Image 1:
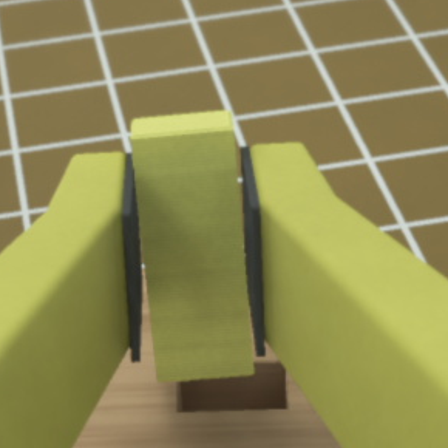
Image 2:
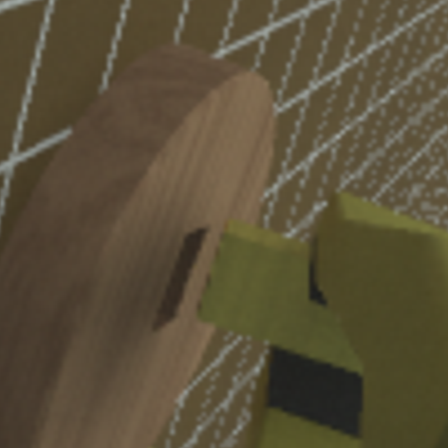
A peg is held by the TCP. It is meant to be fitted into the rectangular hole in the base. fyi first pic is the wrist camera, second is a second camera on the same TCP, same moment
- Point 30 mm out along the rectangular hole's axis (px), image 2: [380, 370]
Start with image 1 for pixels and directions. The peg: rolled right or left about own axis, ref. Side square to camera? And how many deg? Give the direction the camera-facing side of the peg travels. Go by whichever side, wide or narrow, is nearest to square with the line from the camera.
Left, 1°
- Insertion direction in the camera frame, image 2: [-0.89, -0.41, 0.19]
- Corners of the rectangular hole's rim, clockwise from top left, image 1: [178, 364], [284, 361], [288, 407], [177, 411]
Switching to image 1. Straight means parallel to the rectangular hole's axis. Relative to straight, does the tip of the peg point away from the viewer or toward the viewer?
toward
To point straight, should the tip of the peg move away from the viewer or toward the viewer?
away
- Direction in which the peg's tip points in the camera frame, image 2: [-0.95, -0.32, -0.05]
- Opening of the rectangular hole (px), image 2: [180, 279]
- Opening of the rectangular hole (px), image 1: [232, 385]
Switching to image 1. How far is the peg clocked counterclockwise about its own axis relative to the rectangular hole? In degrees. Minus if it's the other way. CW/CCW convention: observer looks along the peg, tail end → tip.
+2
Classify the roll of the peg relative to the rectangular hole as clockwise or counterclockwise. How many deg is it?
Counterclockwise, 2°
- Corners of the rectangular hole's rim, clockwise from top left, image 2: [186, 235], [209, 226], [174, 320], [150, 333]
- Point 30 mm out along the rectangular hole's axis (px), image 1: [221, 202]
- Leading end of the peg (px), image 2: [211, 267]
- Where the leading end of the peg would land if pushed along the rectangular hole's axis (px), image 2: [187, 256]
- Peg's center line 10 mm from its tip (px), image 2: [281, 290]
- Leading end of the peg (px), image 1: [205, 367]
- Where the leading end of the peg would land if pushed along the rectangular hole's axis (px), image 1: [206, 387]
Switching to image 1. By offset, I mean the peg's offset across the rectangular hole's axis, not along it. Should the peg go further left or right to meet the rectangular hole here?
right
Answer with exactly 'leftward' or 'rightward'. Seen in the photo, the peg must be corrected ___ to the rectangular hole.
rightward
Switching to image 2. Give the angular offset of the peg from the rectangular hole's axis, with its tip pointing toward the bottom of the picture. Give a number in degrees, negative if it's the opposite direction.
+6
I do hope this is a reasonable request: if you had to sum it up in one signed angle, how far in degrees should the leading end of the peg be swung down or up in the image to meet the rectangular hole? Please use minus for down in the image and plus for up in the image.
+6°
